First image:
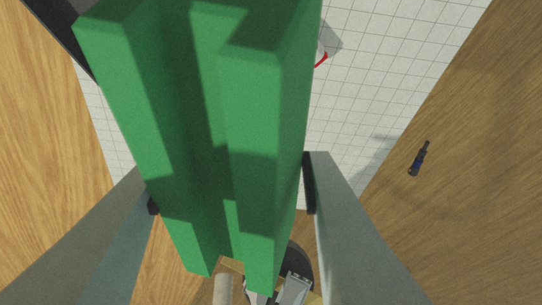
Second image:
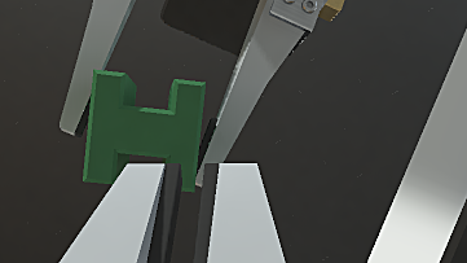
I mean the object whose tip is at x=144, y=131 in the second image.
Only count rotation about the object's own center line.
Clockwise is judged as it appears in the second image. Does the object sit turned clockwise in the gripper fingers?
no

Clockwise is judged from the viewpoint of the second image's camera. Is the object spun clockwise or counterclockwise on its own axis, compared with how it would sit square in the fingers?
counterclockwise
